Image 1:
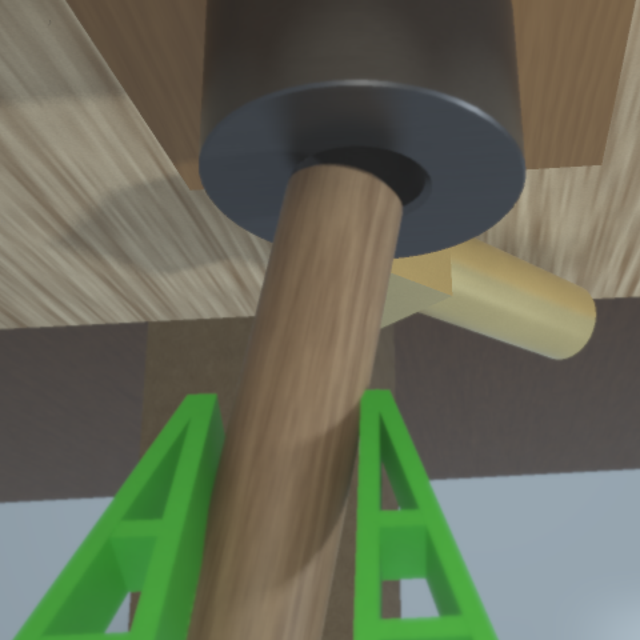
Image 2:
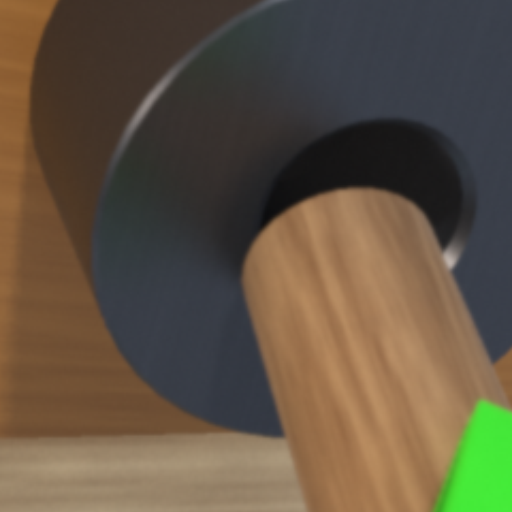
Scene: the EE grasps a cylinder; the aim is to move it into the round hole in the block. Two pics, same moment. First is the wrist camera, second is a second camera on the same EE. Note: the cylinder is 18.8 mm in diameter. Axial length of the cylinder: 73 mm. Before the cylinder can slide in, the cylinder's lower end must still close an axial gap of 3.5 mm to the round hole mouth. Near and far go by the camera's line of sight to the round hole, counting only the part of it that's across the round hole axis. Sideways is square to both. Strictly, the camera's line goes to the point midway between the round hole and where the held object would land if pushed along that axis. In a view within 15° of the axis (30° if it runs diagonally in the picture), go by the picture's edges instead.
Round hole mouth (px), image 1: [361, 187]
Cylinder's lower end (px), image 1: [346, 193]
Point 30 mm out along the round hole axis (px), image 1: [363, 354]
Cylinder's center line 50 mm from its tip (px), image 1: [281, 492]
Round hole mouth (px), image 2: [368, 224]
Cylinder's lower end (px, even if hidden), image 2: [337, 255]
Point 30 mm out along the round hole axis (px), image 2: [490, 390]
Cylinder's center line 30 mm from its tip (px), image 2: [421, 486]
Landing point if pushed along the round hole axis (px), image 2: [325, 237]
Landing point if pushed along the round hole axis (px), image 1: [346, 174]
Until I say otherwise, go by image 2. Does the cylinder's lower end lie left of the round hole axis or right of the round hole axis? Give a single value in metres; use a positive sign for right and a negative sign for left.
-0.0042
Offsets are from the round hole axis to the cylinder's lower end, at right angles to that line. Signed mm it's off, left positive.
4.2 mm
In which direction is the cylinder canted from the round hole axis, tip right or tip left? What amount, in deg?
Right, 9°
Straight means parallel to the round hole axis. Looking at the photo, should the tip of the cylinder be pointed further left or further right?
It should be pointed further left.
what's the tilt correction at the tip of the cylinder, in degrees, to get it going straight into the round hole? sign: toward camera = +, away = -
-6°
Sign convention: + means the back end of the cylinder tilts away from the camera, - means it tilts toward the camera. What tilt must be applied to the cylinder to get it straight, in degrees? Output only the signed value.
-6
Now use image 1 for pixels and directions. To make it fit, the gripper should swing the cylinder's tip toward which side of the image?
Left
